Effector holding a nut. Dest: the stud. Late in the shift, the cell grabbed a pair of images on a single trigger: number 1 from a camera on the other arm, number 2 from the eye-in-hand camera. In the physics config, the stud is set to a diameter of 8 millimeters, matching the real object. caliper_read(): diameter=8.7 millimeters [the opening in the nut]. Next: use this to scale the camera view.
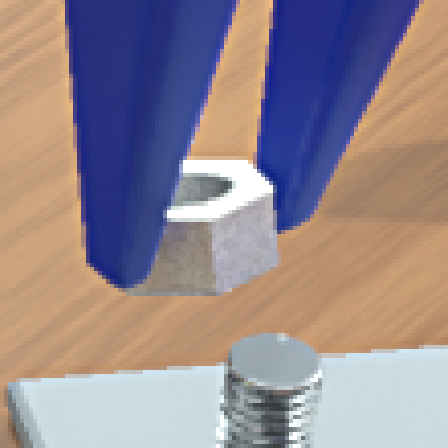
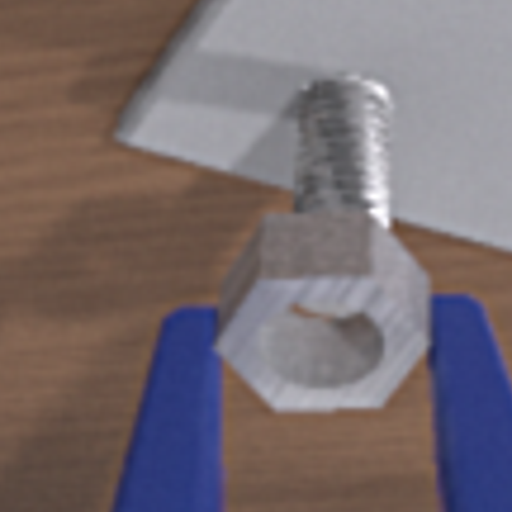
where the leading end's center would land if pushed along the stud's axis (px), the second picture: [326, 231]
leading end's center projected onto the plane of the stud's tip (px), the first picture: [186, 305]
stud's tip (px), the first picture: [275, 359]
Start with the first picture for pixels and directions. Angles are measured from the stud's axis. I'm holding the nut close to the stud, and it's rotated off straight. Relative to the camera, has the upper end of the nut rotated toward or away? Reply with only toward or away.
away
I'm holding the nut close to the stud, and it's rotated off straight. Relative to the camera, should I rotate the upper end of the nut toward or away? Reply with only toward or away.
toward
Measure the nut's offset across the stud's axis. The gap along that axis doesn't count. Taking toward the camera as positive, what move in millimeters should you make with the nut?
5.9 mm
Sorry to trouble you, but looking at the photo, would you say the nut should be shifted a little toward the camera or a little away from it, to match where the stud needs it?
toward
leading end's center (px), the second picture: [324, 276]
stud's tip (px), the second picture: [338, 294]
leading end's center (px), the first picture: [191, 268]
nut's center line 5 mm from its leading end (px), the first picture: [185, 210]
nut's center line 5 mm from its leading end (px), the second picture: [322, 326]
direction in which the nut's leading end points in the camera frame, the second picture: [0.03, -0.61, 0.79]
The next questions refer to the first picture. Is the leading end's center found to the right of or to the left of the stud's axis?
left
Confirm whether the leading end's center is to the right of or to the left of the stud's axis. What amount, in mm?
7.8 mm left
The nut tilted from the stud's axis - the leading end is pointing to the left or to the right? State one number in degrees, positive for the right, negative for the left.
13
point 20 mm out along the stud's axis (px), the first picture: [306, 149]
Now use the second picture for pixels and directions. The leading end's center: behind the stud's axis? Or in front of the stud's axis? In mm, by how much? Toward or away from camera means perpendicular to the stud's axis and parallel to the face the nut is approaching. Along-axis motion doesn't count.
9.7 mm in front
